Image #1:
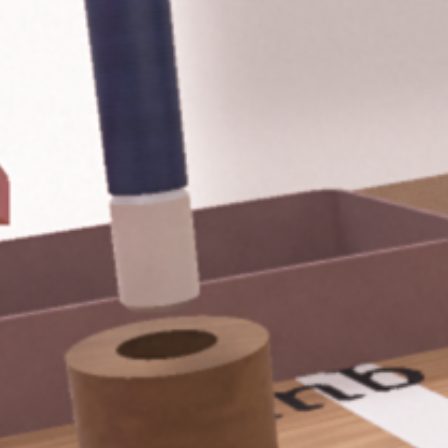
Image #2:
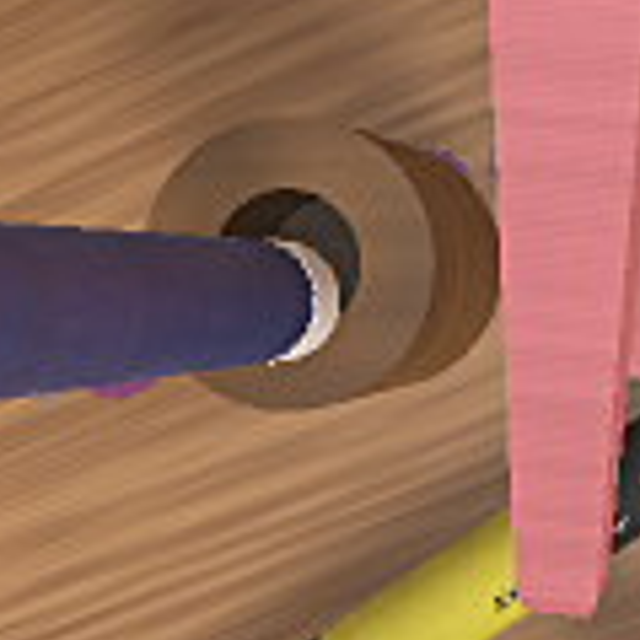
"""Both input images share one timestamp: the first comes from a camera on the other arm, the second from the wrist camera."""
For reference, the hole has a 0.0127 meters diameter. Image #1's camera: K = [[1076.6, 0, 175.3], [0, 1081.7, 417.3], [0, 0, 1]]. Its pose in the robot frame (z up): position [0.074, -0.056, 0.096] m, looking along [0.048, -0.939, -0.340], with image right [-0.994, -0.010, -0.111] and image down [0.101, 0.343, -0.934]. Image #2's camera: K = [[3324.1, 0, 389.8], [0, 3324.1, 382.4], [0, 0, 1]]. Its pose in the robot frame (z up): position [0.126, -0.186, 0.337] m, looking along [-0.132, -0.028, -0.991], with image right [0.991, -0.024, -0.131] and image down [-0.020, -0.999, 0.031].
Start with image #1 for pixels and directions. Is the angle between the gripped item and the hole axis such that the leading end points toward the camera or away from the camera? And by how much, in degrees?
0 deg
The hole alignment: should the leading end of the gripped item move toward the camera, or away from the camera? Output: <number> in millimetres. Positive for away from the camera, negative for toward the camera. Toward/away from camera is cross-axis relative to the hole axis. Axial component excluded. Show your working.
Leading end at [160, 304], hole at [166, 344]
Gap along the axis ≈ 4.3 mm
Pushed straight in, it lands at [164, 337]
Its miss has a component of 6.8 px away from the camera
Scale that way ≈ 2.2 px/mm
Offset = 6.8 / 2.2 = 3.1 mm
=> -3.1
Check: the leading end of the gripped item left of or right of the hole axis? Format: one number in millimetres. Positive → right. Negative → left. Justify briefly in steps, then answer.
Leading end at [160, 304], hole at [166, 344]
Gap along the axis ≈ 4.3 mm
Pushed straight in, it lands at [164, 337]
Its miss has a component of 1.2 px left
Scale that way ≈ 8.04 px/mm
Offset = 1.2 / 8.04 = 0.1 mm
=> -0.1
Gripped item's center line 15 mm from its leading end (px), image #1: [147, 181]
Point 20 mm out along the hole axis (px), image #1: [147, 179]
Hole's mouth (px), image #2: [286, 263]
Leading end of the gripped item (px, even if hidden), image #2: [282, 300]
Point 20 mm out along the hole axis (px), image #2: [245, 262]
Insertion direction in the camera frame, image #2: [0.13, -0.03, 0.99]
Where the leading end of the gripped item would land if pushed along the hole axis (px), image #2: [291, 300]
